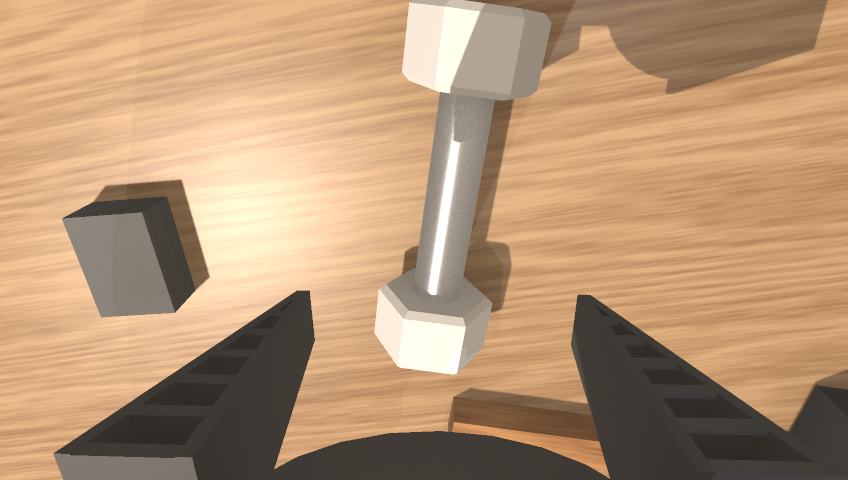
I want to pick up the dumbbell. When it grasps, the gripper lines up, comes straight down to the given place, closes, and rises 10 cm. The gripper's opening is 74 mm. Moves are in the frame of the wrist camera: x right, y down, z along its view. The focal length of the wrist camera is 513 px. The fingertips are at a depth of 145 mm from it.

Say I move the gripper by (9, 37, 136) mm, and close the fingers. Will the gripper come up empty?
Yes

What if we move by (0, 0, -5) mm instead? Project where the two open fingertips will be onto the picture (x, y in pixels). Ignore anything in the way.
(308, 318) and (579, 323)

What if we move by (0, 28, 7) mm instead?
(317, 405) and (567, 411)

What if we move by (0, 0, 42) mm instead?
(337, 299) and (540, 302)

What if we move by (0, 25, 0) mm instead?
(312, 403) and (574, 409)

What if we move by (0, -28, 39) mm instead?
(335, 221) and (542, 223)

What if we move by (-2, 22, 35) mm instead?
(327, 362) and (537, 367)

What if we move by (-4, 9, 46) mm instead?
(328, 322) and (526, 325)
